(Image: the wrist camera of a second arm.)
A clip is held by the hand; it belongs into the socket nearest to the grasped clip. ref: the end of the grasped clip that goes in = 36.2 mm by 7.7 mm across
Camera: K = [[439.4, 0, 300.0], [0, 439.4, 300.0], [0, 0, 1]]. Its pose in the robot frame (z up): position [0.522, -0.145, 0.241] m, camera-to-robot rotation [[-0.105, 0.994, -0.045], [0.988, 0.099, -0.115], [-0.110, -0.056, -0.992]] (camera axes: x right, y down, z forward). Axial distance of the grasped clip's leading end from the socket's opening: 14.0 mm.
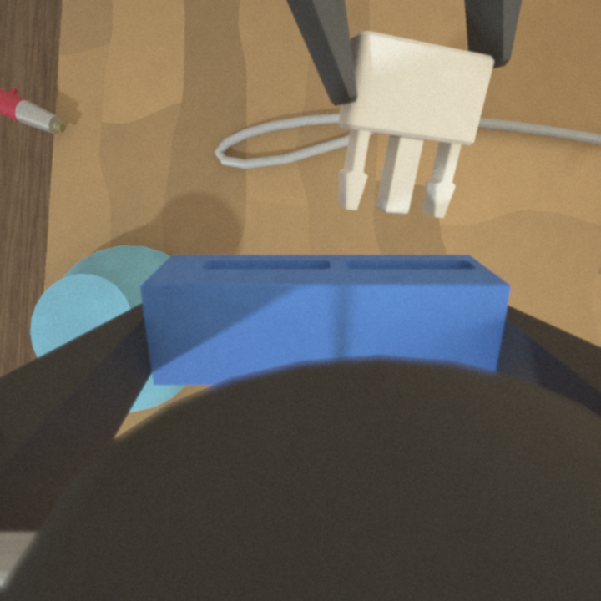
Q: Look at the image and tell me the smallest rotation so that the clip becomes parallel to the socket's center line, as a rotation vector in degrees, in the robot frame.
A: [3, 1, 6]

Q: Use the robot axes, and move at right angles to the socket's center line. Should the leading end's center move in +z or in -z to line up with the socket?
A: +z

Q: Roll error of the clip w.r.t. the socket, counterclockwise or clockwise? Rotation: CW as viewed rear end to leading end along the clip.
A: counterclockwise

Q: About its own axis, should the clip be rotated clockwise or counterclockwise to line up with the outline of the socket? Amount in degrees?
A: 14° clockwise

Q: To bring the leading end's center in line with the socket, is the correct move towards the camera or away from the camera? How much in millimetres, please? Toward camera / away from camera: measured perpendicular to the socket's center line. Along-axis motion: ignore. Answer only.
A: 8.9 mm towards

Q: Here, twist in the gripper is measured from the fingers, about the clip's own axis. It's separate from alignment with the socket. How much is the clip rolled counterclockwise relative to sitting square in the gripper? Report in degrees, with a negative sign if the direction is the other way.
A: -2

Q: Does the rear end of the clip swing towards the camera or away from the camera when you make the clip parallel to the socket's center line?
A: towards

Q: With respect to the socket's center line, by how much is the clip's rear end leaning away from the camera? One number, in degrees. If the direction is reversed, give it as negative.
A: 2

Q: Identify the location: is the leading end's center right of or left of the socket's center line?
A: left

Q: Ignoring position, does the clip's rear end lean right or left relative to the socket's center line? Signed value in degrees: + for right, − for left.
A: 7

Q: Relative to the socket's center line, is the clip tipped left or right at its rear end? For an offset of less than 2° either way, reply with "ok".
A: right

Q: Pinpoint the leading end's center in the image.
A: [391, 211]

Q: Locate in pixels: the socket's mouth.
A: [409, 264]

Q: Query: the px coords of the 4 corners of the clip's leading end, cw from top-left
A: [337, 204], [431, 213], [444, 218], [346, 209]

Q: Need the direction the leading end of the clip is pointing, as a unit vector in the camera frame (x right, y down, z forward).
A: [-0.13, 0.93, 0.35]

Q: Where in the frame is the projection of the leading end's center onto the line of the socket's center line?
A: [413, 217]

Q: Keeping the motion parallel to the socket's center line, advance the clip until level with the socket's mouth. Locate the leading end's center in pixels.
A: [388, 255]

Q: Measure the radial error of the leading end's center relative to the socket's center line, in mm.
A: 11.0
